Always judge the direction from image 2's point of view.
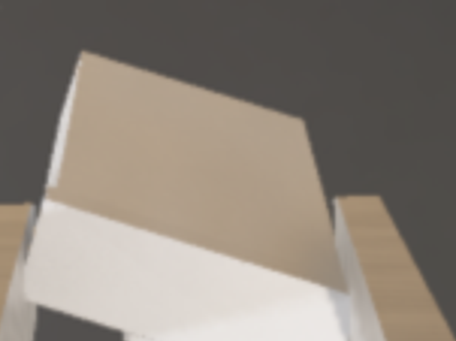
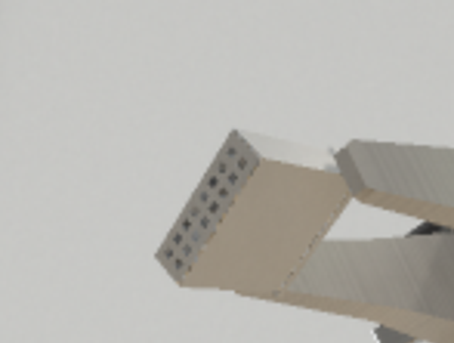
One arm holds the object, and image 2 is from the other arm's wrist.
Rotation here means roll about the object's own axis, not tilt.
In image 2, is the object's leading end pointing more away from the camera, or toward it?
toward
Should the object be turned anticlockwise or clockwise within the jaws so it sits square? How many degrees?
19.2° clockwise
